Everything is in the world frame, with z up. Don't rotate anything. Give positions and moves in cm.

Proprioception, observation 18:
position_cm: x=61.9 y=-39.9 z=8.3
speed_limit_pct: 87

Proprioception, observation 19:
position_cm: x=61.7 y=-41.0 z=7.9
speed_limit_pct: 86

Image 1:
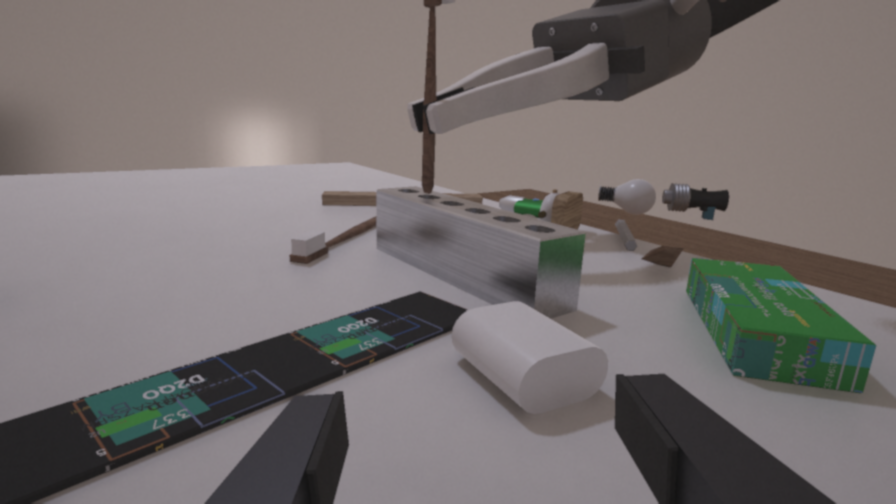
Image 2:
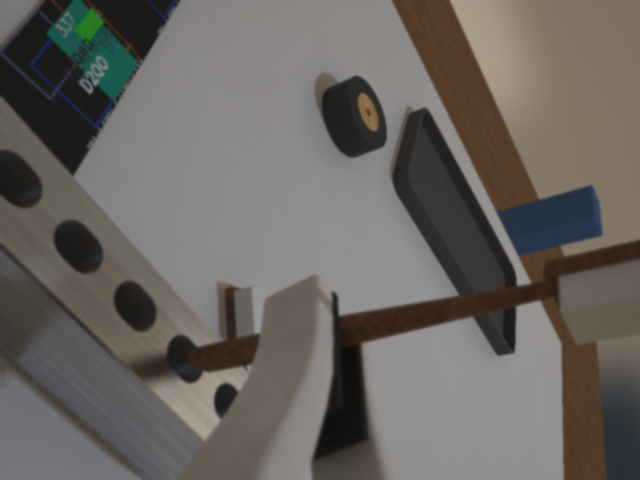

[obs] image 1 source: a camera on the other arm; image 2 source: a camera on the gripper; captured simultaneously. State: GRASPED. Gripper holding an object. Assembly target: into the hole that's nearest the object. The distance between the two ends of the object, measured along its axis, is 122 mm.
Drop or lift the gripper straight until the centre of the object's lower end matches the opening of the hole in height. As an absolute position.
x=61.7 y=-41.0 z=7.7
